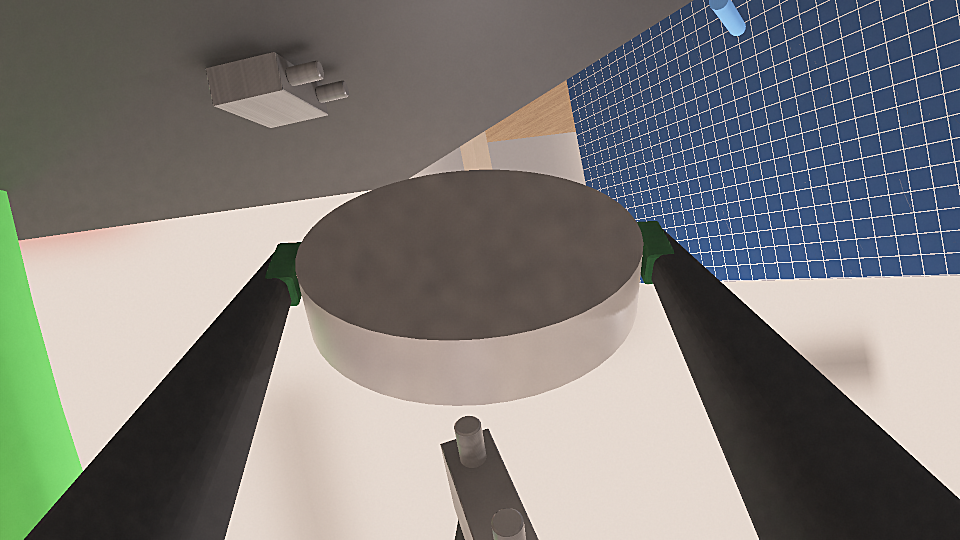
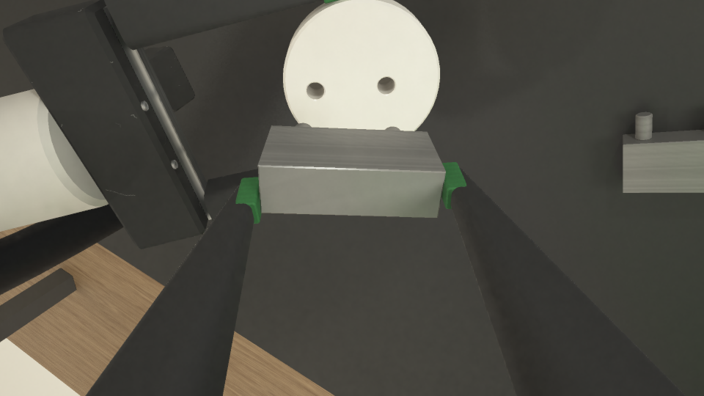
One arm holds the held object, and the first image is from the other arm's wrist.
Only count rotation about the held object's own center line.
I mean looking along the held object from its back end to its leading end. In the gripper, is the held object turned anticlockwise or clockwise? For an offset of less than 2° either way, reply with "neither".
clockwise

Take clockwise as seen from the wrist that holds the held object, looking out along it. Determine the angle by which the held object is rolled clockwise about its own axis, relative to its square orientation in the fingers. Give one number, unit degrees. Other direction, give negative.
+7
